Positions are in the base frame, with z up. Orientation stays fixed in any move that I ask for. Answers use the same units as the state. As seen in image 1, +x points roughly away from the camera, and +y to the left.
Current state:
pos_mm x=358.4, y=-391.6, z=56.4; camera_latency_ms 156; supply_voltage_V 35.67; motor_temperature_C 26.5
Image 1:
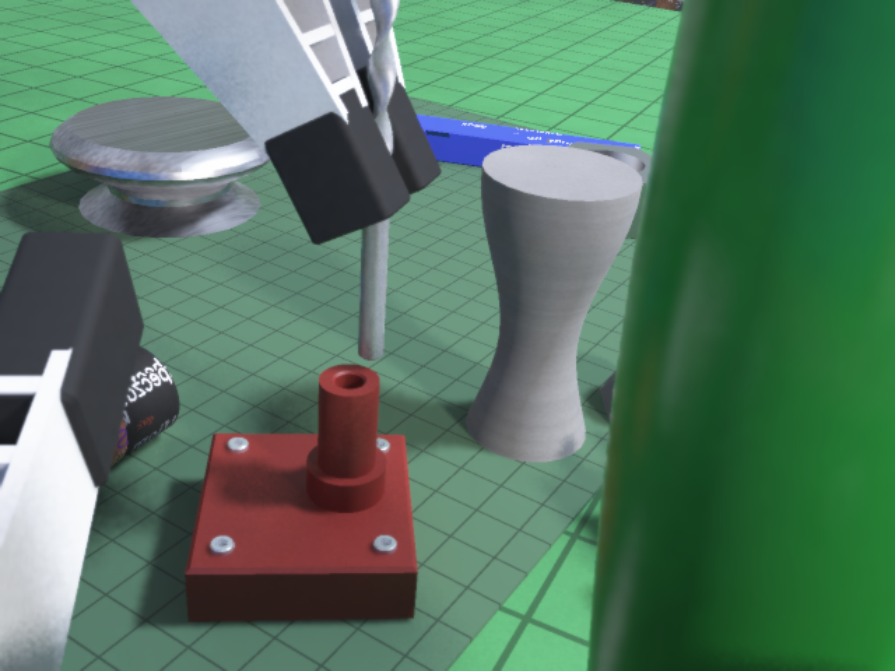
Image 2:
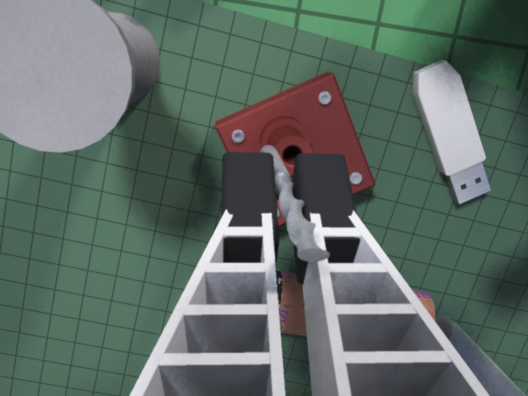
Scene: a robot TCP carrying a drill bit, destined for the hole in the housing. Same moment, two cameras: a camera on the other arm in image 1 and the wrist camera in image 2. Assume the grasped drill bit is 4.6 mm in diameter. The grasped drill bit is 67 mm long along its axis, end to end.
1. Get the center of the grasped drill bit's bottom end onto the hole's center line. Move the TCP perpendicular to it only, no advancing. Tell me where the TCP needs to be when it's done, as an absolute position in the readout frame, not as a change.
x=352.7, y=-387.8, z=56.4
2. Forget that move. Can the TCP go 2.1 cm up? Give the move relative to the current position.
x=0.0, y=0.0, z=21.0
